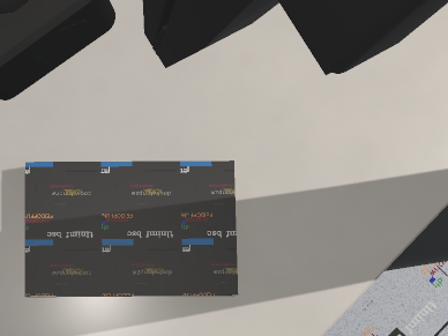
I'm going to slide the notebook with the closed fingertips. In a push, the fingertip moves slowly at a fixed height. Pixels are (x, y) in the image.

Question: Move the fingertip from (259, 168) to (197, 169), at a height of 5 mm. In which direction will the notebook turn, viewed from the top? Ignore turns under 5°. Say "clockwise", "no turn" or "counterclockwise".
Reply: counterclockwise
